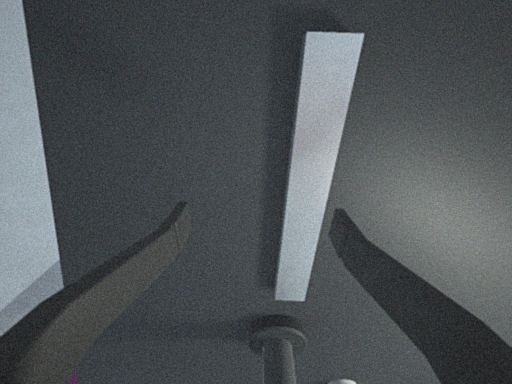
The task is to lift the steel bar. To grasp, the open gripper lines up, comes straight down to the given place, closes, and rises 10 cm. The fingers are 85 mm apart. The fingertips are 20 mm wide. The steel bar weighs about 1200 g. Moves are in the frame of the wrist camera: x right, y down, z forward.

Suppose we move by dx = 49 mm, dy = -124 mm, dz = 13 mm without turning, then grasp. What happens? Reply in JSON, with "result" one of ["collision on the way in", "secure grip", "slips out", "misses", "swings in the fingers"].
{"result": "swings in the fingers"}

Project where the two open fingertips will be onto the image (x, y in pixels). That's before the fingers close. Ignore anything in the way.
[269, 27] and [397, 33]
